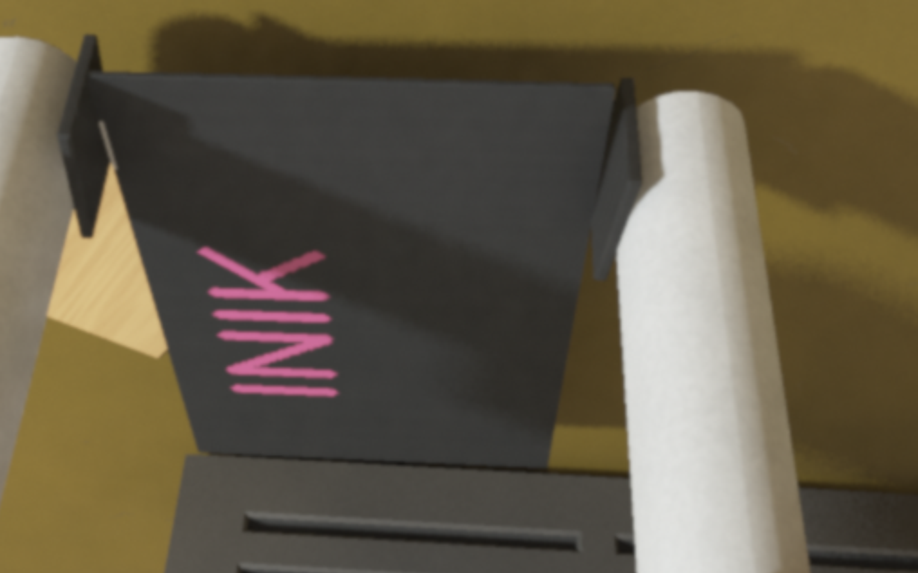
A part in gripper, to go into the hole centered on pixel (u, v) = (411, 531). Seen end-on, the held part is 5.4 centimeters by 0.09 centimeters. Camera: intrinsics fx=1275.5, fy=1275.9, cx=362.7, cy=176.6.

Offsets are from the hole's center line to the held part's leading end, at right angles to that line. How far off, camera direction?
0.9 mm too far from the camera.
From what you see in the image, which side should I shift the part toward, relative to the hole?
The right
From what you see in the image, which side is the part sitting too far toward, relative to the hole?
The left
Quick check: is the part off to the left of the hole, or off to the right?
It's off to the left.
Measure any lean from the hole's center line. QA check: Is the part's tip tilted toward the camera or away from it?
The tip is tilted 3° away from the camera.
